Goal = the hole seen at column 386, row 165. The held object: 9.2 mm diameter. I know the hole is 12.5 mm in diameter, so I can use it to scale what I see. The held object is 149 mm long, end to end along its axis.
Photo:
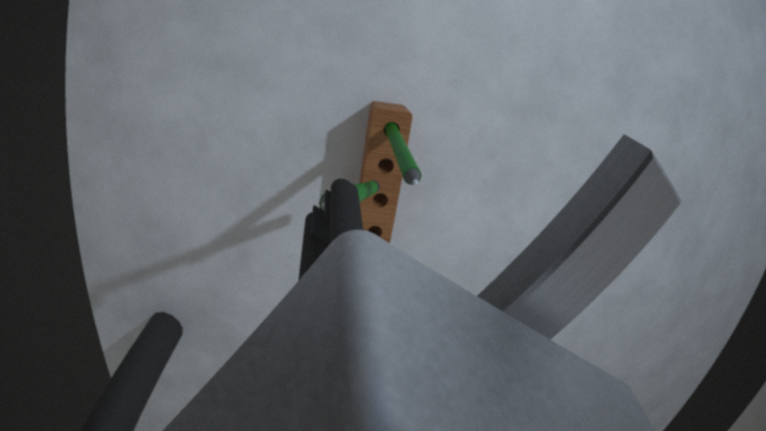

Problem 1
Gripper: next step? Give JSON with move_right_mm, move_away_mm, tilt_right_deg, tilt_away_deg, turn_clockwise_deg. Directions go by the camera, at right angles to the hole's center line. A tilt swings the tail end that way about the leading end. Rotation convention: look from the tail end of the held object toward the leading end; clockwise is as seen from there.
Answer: {"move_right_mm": 11.9, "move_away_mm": -2.7, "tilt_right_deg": 5, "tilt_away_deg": 18, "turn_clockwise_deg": 0}
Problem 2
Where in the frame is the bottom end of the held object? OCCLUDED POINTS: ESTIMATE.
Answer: (373, 186)
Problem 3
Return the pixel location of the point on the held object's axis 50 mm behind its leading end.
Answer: (363, 190)
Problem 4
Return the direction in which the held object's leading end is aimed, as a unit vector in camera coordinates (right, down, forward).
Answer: [0.21, -0.03, 0.98]
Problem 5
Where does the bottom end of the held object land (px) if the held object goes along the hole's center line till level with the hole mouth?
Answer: (371, 172)
